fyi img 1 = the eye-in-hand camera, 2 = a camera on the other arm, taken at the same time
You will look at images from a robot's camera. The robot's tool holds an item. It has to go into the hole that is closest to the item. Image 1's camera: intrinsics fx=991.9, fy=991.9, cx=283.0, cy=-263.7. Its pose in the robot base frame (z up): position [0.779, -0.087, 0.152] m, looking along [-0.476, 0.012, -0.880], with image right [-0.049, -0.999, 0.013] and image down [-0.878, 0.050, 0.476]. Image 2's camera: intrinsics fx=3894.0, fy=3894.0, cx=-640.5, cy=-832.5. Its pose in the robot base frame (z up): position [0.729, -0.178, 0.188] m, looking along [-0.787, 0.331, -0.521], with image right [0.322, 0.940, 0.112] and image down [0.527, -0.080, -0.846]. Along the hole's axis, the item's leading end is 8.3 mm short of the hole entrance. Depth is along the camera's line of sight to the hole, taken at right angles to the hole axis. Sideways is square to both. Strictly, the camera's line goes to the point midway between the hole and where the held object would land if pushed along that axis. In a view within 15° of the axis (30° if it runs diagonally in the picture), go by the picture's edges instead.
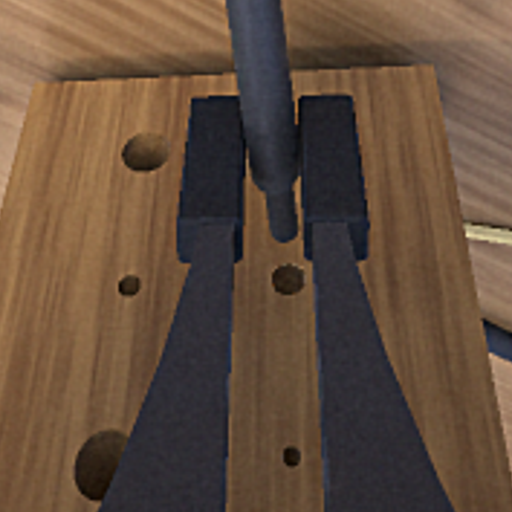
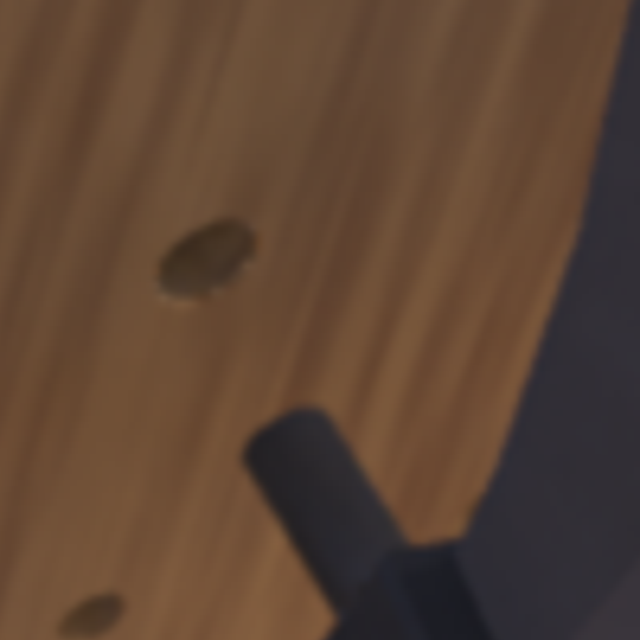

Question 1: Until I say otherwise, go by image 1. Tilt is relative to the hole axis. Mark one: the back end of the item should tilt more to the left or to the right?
right

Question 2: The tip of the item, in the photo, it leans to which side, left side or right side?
right

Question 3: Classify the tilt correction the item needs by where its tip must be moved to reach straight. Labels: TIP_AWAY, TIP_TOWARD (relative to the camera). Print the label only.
TIP_AWAY

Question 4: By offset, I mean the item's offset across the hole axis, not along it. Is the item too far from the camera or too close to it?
Too far from the camera, by 2.9 mm.

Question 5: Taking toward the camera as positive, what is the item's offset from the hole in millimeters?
-2.9 mm

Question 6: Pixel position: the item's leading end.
(284, 230)

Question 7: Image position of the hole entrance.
(288, 278)

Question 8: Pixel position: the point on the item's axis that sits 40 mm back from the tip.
(257, 31)

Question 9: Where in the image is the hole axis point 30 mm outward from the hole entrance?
(279, 155)

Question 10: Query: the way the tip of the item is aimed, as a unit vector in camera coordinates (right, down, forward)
[0.10, 0.92, 0.37]

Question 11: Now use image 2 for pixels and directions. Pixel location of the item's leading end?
(283, 435)

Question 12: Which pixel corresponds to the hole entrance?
(207, 261)

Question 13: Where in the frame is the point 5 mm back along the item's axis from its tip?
(340, 527)

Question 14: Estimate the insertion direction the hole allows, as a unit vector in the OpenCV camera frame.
[-0.32, -0.53, 0.79]

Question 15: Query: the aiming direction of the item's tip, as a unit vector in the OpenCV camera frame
[-0.35, -0.62, 0.70]

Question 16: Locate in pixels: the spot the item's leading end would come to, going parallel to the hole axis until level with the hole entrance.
(197, 302)

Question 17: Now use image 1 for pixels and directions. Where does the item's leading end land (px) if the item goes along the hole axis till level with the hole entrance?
(287, 262)

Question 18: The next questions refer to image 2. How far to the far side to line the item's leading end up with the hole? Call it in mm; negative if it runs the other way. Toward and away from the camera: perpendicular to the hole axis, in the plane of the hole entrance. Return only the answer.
-2.4
